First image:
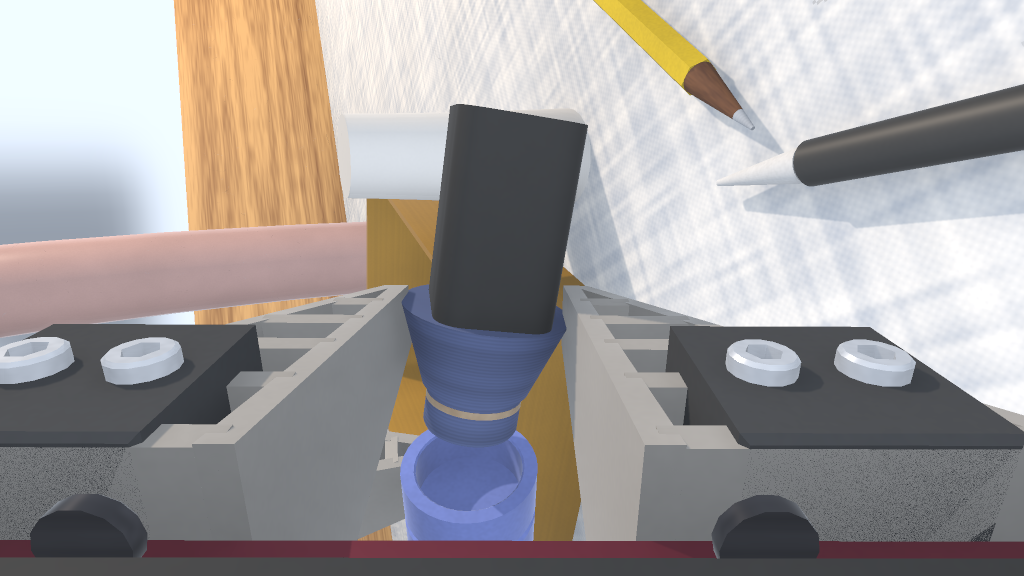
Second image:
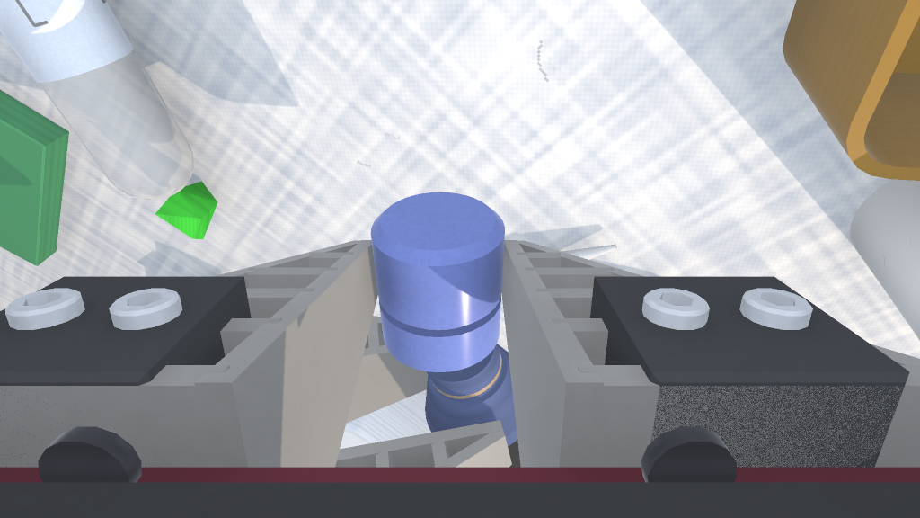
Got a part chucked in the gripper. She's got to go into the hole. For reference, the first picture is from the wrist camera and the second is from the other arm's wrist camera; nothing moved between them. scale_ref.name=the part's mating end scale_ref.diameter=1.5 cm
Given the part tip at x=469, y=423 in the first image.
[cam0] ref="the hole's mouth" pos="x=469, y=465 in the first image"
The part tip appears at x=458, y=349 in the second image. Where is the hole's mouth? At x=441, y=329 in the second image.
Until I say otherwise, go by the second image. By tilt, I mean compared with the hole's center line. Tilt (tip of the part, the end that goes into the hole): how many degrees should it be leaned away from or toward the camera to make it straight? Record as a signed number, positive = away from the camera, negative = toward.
10°
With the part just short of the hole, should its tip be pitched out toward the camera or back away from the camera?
Back away from the camera
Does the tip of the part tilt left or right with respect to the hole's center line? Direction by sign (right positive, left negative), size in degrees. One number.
-14
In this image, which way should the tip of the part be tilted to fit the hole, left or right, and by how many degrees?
Right, 14 degrees
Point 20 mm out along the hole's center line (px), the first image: x=466, y=366
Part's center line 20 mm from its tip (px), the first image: x=487, y=304
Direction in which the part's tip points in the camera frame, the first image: [-0.15, 0.95, 0.26]
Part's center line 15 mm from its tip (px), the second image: x=475, y=388
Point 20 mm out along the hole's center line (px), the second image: x=443, y=399
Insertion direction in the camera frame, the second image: [0.00, -0.82, -0.57]
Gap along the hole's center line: 0.59 cm
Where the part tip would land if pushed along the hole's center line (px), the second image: x=458, y=327
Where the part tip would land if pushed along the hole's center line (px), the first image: x=470, y=450
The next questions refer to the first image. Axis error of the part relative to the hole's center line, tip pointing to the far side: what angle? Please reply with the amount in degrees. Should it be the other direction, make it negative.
-15
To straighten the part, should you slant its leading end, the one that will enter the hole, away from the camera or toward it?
away
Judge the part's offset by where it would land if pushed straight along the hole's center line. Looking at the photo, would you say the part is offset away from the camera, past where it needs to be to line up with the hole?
Yes
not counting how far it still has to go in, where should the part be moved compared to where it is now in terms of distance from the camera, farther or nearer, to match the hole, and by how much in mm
nearer, 3.2 mm
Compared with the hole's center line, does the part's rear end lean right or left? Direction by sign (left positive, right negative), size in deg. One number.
-9
